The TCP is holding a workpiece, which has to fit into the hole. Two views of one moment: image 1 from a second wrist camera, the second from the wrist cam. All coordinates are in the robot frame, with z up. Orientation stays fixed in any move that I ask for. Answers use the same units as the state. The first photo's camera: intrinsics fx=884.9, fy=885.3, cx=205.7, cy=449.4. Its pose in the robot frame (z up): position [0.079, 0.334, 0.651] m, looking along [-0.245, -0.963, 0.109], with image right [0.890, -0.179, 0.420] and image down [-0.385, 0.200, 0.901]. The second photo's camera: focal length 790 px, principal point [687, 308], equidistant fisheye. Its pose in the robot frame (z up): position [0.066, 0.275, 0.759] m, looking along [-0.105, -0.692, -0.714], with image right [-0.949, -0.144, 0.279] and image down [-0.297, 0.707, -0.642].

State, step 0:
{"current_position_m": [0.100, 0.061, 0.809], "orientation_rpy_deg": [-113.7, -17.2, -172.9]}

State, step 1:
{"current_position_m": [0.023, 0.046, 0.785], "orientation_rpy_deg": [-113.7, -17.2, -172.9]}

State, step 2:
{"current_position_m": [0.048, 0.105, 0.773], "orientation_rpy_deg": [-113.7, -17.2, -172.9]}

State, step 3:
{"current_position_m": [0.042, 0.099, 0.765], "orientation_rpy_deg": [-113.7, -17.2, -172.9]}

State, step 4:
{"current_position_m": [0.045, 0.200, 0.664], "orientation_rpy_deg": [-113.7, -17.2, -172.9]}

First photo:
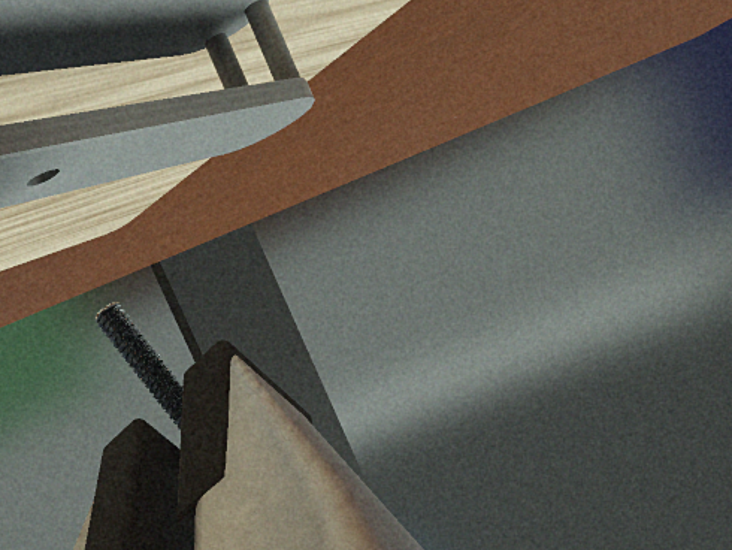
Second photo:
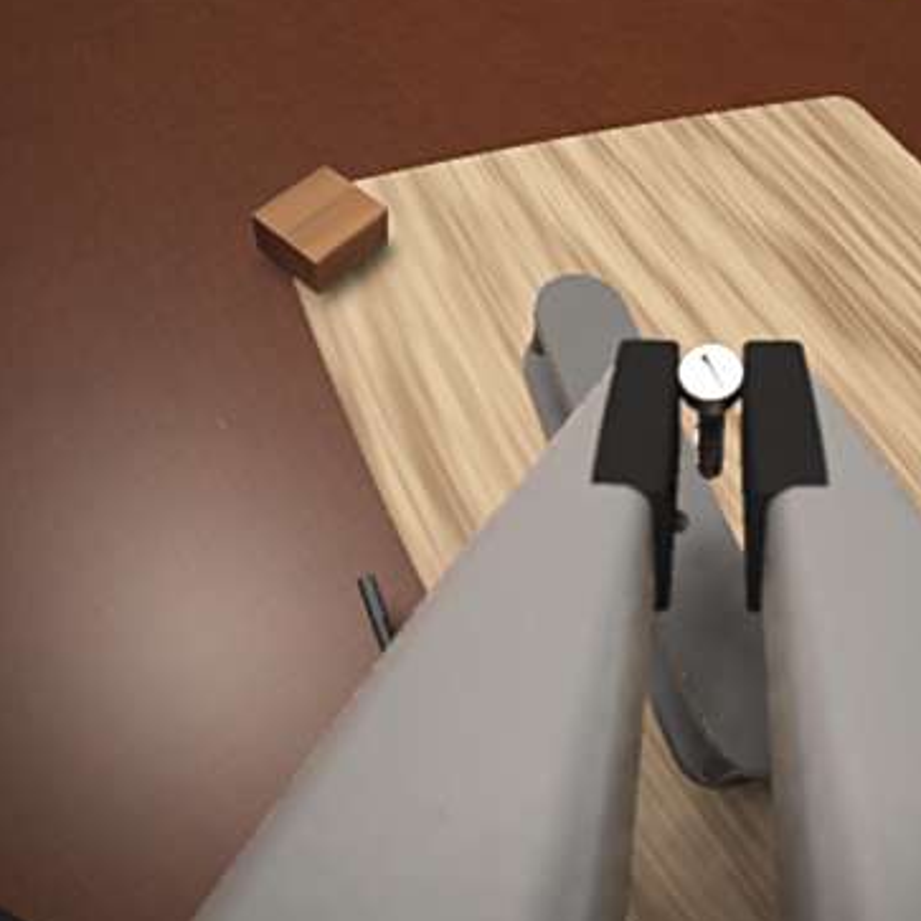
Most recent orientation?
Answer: [-113.7, -17.2, -172.9]
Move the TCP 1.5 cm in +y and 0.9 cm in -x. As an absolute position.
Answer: [0.036, 0.215, 0.664]
